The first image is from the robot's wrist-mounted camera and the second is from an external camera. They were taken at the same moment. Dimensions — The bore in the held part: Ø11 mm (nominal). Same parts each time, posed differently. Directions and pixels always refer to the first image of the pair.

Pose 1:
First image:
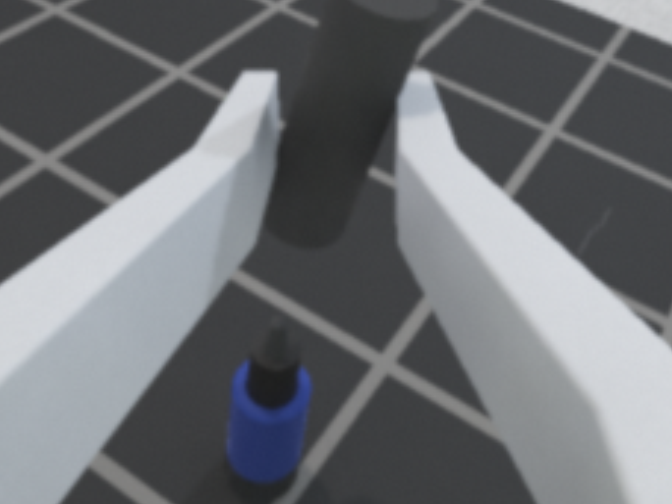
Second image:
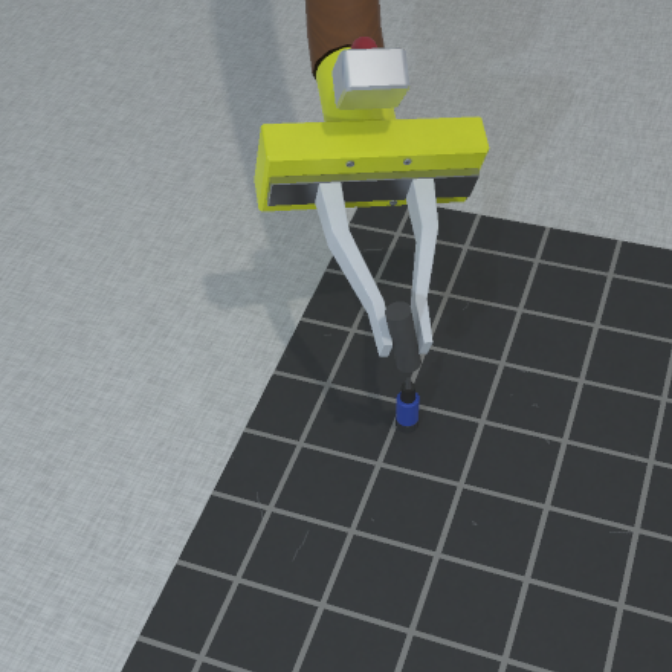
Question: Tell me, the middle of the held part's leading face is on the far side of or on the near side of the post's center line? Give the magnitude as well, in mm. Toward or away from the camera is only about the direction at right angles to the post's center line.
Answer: 5.3 mm to the far side

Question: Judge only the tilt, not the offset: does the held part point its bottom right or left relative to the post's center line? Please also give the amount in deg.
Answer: 9° left

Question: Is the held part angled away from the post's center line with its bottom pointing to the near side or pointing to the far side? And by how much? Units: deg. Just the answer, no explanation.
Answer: 0°

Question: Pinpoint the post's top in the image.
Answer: (279, 322)

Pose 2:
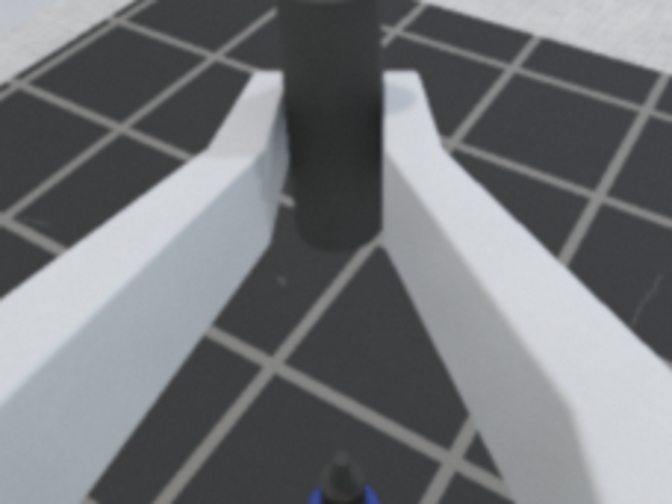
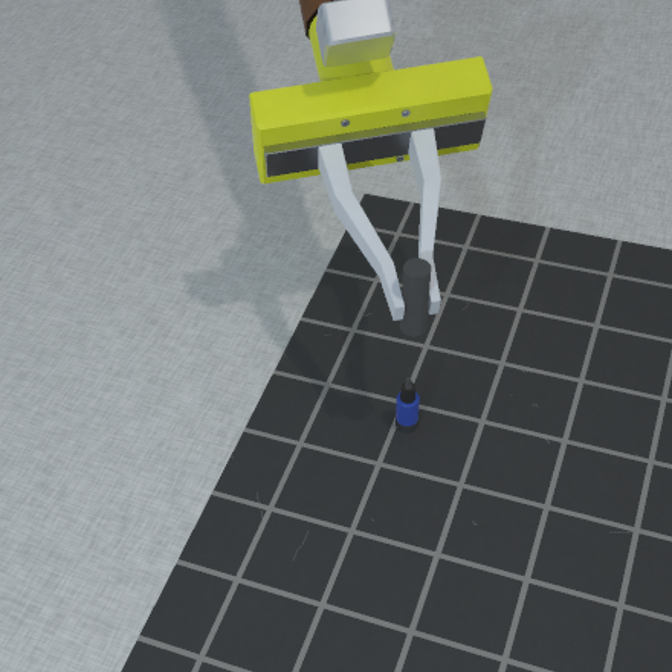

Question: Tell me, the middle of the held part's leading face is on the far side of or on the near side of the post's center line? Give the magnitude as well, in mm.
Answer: 8.1 mm to the far side

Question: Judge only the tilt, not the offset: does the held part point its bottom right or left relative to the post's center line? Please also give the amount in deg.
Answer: 1° right

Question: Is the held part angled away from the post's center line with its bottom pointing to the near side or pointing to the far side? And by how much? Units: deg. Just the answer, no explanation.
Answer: 1° to the near side

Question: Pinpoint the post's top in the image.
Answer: (341, 458)
